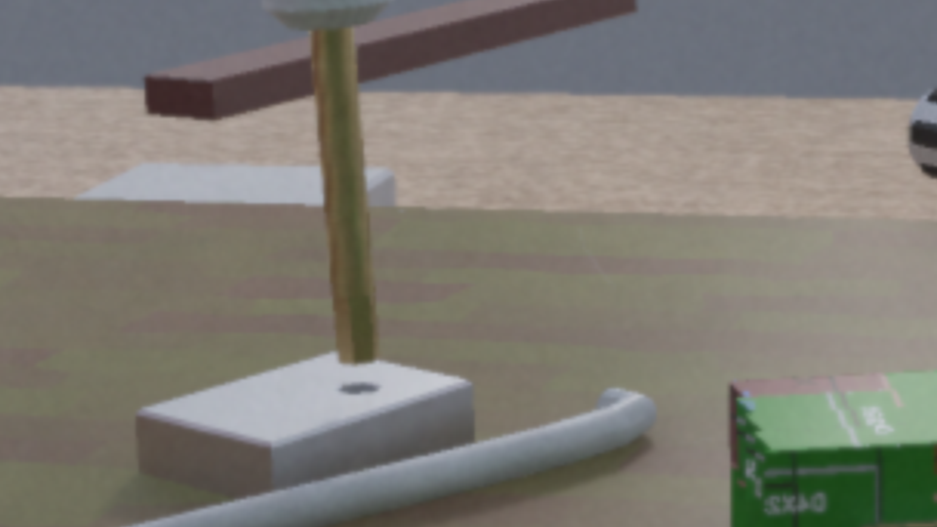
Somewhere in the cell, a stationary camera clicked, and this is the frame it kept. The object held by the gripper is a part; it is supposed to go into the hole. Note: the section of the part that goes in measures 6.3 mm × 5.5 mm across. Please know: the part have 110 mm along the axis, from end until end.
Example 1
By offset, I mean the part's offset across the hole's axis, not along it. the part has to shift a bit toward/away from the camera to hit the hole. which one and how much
away, 6.8 mm

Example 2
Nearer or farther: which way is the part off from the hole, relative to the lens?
Nearer

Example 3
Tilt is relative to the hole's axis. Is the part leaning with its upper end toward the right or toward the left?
Its upper end is leaning toward the left.

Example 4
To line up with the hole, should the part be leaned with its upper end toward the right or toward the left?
Its upper end should be leaned toward the right.
